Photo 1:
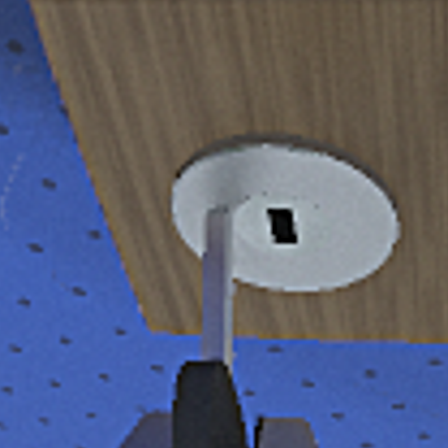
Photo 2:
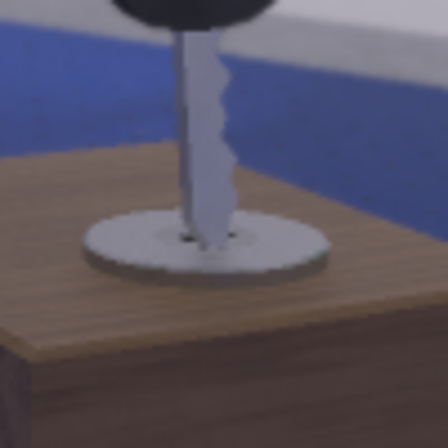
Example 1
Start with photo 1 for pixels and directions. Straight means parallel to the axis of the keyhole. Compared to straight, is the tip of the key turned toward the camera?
No

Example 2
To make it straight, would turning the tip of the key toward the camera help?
Yes

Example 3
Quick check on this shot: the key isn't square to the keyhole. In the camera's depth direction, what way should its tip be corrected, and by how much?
Toward the camera, 2°

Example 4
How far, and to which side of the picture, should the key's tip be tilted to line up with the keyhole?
8° to the right

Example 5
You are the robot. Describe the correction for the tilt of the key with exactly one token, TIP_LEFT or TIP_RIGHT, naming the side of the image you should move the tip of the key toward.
TIP_RIGHT

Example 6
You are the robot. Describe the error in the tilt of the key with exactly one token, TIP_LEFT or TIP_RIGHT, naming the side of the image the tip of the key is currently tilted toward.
TIP_LEFT

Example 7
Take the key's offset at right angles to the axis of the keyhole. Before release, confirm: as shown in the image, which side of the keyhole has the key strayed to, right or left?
Left

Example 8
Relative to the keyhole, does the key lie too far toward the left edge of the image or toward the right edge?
It lies too far toward the left edge.

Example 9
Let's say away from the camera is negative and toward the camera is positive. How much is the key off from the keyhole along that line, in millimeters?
+1.3 mm

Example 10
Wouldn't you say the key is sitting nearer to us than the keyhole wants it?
Yes

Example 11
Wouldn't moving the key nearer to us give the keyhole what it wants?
No
